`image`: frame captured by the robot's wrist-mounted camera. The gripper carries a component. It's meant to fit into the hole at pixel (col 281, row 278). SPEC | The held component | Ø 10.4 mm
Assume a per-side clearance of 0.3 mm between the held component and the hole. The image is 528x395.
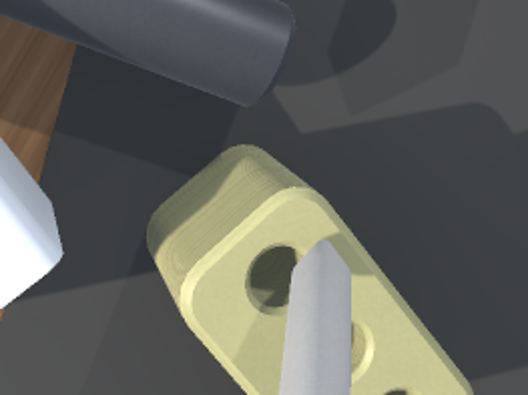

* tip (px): (323, 245)
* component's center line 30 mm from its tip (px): (316, 367)
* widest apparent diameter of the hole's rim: 64 px
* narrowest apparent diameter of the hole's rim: 55 px
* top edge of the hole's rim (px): (281, 248)
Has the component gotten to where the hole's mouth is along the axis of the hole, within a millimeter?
yes
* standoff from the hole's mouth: 1 mm
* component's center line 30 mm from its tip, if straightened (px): (388, 305)
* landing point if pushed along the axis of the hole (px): (322, 244)
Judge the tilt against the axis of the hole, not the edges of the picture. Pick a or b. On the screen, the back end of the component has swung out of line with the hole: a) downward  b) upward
a
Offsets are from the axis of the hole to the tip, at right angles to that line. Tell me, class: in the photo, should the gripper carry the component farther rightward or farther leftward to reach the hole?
It should carry it farther leftward.
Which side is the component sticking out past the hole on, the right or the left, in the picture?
right
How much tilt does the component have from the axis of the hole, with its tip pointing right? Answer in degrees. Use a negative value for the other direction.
20.4
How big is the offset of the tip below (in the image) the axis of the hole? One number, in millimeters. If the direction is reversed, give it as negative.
-5
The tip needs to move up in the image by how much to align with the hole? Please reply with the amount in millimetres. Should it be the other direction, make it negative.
-5
